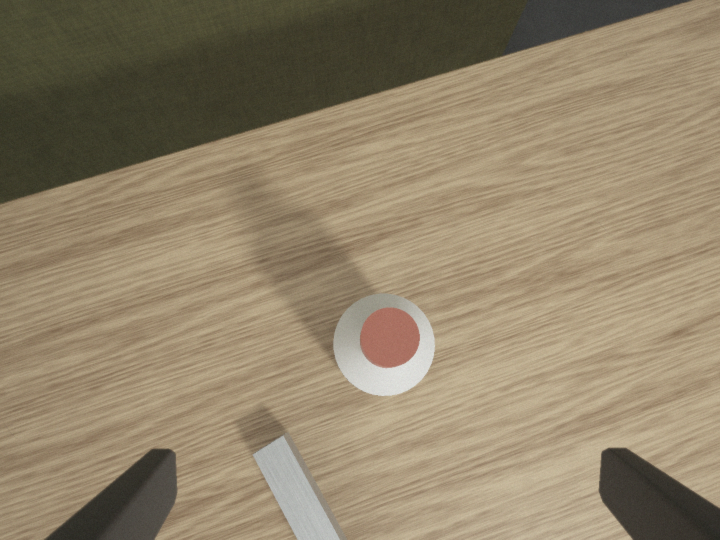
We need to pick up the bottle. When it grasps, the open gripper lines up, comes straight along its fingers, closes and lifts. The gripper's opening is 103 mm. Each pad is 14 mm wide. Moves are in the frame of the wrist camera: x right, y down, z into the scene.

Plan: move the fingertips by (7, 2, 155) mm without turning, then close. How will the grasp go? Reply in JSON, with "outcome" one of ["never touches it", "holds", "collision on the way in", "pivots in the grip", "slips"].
{"outcome": "holds"}

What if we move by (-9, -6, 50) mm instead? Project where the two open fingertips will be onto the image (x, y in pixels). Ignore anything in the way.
(204, 394) and (502, 393)

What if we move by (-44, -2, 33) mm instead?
(74, 422) and (407, 421)

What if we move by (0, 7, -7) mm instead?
(165, 517) and (614, 515)

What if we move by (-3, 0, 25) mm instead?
(197, 437) and (547, 436)

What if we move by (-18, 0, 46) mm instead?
(174, 416) and (480, 415)

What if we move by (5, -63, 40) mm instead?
(239, 226) and (557, 228)
